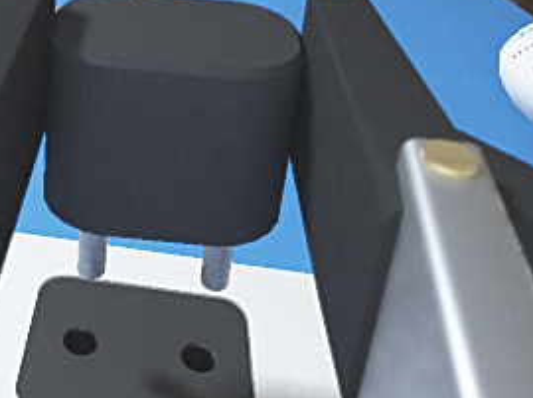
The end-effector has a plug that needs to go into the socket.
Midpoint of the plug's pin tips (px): (152, 277)
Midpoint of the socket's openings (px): (140, 349)
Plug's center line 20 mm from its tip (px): (163, 169)
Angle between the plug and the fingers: 90°
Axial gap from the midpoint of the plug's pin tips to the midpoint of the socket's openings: 13.7 mm
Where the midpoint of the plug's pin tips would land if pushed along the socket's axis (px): (140, 344)
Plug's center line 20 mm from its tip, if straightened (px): (171, 170)
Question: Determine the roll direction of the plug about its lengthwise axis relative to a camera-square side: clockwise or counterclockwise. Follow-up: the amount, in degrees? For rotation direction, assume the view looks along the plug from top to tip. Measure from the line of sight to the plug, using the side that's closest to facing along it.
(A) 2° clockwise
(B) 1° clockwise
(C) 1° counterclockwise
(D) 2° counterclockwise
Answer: D
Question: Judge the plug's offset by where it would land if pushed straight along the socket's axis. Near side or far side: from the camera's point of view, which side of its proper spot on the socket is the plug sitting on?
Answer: Far side
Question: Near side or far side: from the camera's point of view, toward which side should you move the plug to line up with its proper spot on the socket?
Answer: Near side
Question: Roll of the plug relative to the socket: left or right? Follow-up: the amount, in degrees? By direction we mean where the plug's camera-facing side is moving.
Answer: 0°
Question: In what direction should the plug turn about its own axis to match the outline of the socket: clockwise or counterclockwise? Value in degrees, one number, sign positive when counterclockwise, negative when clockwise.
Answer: 0
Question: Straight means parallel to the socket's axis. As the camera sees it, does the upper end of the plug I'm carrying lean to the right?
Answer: No
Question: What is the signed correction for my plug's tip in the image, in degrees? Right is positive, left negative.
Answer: -3°
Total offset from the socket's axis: 1.0 mm
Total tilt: 3°
